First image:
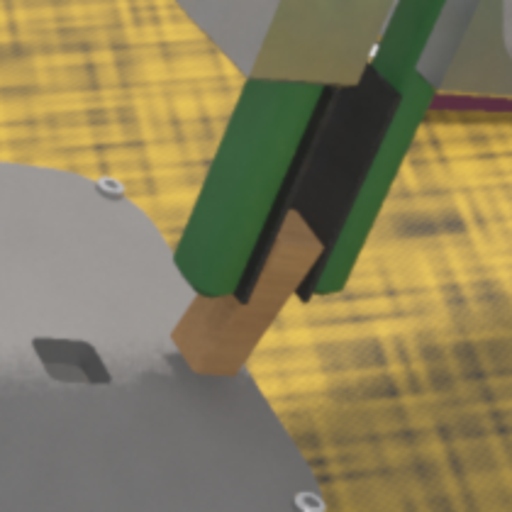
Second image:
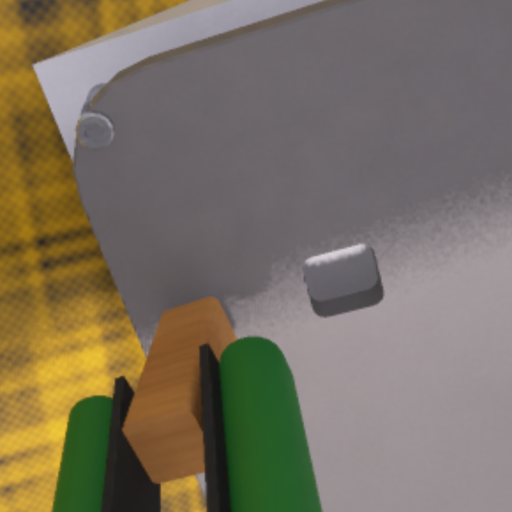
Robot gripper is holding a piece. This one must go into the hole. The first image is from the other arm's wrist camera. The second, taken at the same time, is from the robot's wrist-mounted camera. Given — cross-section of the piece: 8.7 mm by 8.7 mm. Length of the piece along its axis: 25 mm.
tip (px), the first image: (203, 354)
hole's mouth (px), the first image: (71, 360)
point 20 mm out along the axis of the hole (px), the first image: (122, 244)
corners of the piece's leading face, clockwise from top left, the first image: (167, 331), (212, 336), (239, 376), (194, 373)
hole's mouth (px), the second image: (343, 281)
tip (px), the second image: (199, 329)
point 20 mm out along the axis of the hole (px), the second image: (371, 370)
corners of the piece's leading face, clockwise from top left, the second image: (157, 313), (215, 294), (241, 346), (184, 363)
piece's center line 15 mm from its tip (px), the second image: (183, 395)
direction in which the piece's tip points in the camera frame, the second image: [0.15, -0.44, 0.88]
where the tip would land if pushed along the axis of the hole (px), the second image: (199, 319)
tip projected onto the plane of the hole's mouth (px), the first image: (196, 368)
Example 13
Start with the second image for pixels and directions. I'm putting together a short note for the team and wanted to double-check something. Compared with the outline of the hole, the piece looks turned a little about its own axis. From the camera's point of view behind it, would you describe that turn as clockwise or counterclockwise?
Counterclockwise
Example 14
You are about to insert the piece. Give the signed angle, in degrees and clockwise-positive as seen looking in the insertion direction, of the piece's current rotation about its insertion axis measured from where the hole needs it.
-7°
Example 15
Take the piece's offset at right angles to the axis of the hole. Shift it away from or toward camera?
Toward
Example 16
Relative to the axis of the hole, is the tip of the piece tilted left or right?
right
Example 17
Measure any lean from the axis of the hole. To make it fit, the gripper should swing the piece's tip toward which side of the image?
Left
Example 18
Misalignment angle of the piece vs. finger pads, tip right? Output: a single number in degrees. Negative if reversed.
8
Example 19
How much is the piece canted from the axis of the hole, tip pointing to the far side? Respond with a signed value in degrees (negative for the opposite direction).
3
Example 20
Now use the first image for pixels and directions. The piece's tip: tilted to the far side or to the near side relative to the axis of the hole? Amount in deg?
near side, 1°
